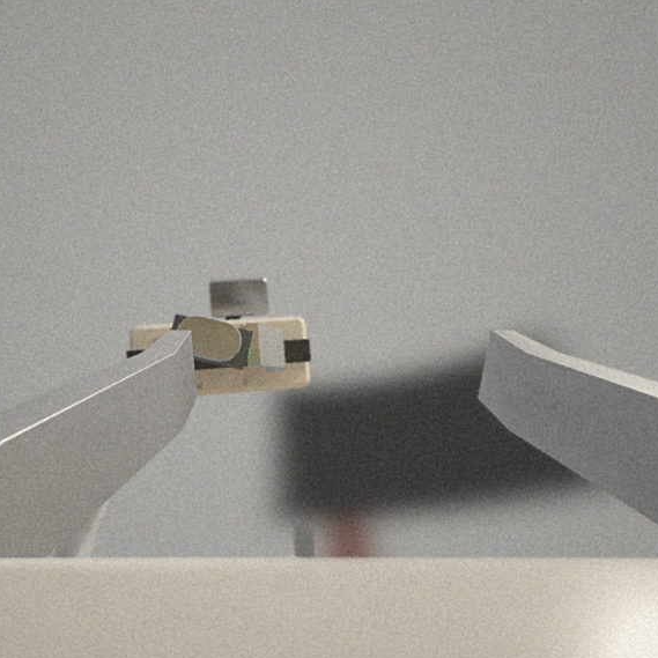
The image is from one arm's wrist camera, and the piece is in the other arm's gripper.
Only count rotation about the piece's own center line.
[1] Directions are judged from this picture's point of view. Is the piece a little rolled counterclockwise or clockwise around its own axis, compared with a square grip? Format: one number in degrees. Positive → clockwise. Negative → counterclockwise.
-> 16.7
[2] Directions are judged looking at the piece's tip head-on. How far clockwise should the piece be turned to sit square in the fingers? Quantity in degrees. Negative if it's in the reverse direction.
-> -16.7
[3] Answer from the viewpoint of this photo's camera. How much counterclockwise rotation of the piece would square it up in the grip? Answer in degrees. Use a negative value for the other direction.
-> 16.7
